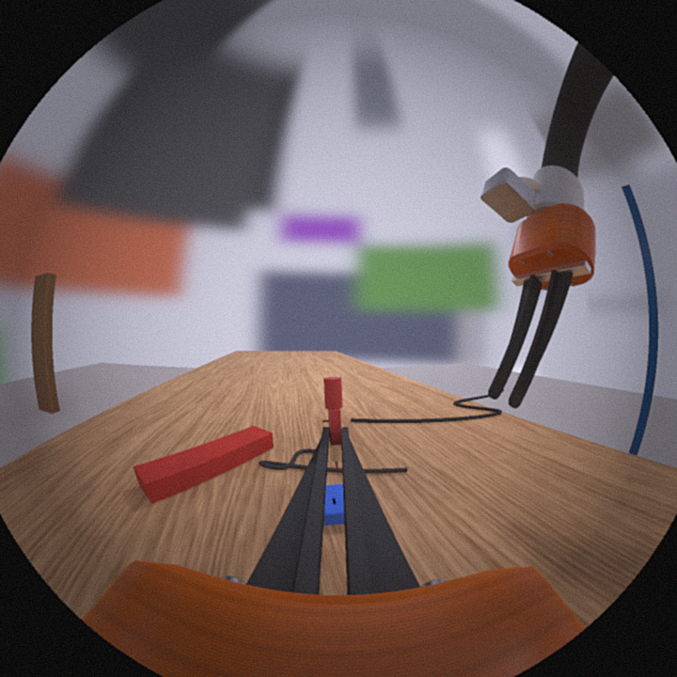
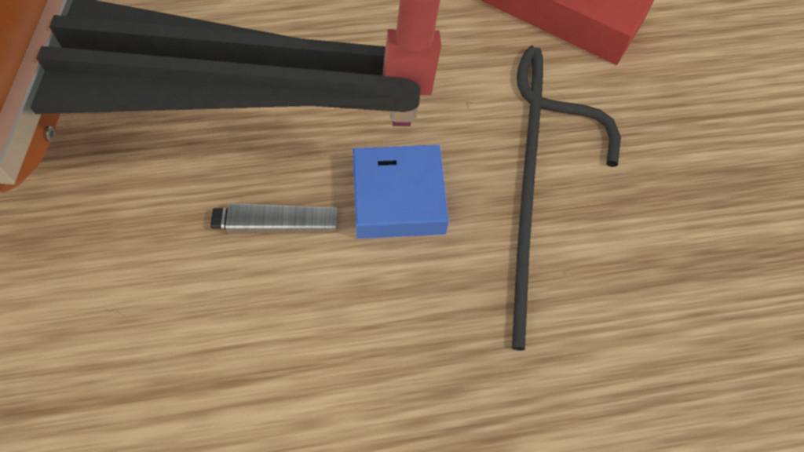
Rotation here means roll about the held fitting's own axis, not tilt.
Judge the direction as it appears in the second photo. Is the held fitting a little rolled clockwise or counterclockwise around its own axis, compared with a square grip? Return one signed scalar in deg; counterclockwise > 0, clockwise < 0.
7.8

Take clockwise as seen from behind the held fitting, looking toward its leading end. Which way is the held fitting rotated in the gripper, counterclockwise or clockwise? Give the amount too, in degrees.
counterclockwise, 7.8°

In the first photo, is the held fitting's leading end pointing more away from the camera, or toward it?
away
